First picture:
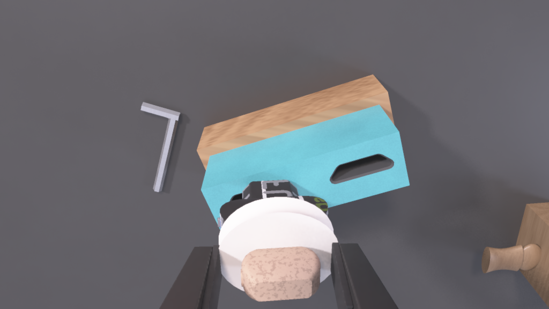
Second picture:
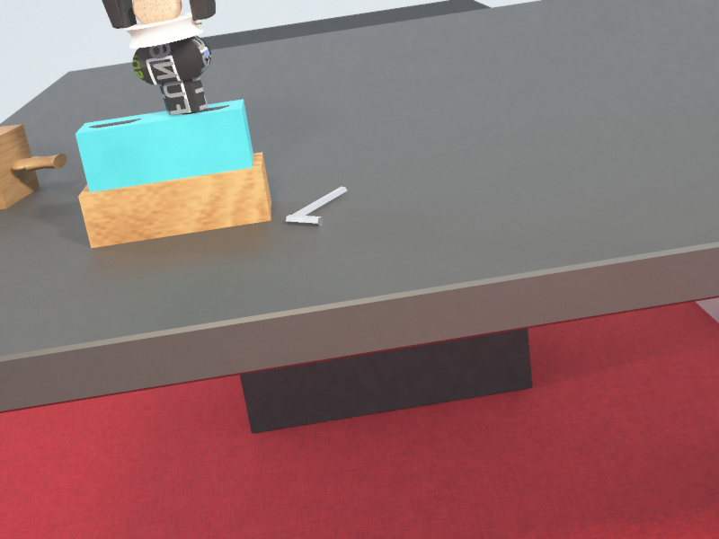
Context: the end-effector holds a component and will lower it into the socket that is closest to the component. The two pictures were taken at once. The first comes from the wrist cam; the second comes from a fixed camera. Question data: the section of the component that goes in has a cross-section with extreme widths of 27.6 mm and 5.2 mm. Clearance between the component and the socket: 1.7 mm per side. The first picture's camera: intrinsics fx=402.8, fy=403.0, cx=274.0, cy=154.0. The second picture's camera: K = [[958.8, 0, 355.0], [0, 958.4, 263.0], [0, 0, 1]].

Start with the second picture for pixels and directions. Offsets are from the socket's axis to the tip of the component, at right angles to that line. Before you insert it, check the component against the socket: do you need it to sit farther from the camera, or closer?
Farther

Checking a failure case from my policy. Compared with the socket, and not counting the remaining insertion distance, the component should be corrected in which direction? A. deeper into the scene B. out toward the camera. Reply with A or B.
A

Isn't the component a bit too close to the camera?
Yes

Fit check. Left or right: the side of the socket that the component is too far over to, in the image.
Left

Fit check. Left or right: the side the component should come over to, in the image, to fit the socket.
Right

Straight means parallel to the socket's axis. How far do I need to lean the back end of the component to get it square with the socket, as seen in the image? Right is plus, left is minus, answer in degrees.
4°

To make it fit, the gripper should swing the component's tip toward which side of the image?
Left
